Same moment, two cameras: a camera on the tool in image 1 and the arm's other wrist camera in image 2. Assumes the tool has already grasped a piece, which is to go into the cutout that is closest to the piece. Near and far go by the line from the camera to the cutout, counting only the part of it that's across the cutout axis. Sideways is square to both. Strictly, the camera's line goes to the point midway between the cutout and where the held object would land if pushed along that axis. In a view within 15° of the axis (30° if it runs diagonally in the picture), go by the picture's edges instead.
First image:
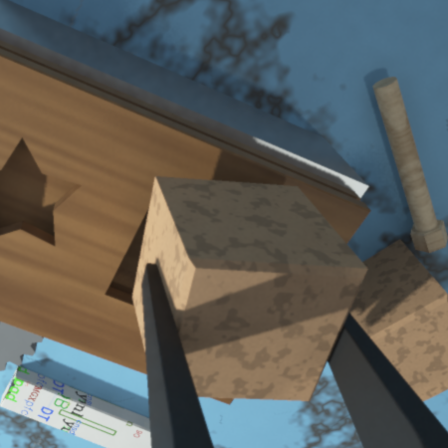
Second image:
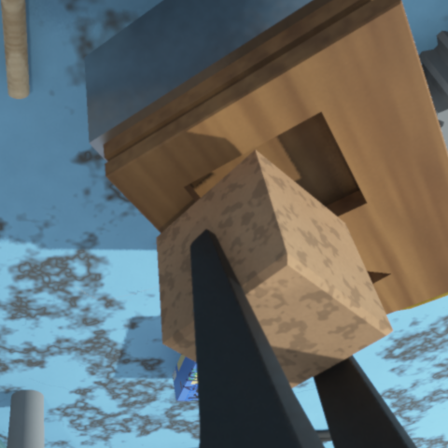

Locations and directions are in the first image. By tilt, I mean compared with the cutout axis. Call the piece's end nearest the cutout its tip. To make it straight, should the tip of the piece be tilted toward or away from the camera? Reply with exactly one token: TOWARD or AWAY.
AWAY

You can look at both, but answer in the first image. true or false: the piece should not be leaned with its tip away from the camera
false

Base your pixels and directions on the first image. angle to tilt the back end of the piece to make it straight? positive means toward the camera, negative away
+5.1°

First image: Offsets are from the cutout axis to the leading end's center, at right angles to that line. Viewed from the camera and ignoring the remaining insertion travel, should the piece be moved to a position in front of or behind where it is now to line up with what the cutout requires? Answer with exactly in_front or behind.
behind

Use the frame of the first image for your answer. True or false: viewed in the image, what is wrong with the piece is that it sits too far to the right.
True

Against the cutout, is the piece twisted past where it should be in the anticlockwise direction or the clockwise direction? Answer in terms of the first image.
anticlockwise

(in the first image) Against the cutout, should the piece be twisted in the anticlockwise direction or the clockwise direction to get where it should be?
clockwise

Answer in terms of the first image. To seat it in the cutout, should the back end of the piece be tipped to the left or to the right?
left

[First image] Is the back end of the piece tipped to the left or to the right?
right

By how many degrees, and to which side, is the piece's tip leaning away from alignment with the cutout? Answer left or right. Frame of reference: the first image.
6.1 degrees, left
